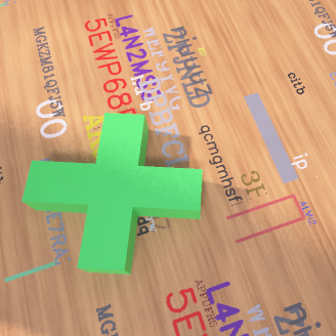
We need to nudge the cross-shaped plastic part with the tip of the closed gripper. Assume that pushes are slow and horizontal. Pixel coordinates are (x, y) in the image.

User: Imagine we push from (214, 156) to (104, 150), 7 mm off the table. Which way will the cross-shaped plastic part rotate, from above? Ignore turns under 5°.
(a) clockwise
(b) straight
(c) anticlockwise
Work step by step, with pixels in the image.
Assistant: In the image, it goes mostly left.
The center of mass is at (117, 190).
The push's line passes above the center of mass.
Pushing left, above the center of mass, turns it counterclockwise.
Answer: c
